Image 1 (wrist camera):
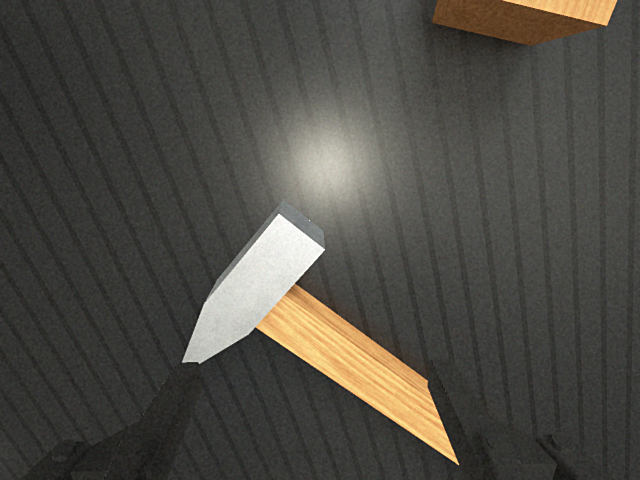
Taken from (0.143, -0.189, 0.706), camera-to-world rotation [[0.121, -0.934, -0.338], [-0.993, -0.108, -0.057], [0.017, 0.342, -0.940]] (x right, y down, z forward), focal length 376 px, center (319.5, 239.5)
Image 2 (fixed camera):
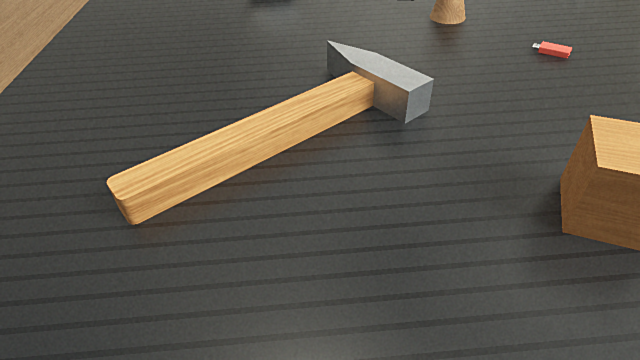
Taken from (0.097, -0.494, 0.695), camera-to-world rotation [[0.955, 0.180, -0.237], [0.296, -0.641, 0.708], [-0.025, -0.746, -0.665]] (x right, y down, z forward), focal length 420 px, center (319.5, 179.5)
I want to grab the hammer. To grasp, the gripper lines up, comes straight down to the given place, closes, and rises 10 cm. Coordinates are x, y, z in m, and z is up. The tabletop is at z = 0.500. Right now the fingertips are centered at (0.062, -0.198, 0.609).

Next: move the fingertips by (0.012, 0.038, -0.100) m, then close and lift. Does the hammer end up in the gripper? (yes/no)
no

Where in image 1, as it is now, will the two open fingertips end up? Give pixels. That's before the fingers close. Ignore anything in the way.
(182, 228) and (314, 227)

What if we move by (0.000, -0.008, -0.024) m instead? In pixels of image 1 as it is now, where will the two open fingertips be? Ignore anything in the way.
(240, 334) and (431, 332)

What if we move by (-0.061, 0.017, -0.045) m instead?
(190, 412) and (340, 410)
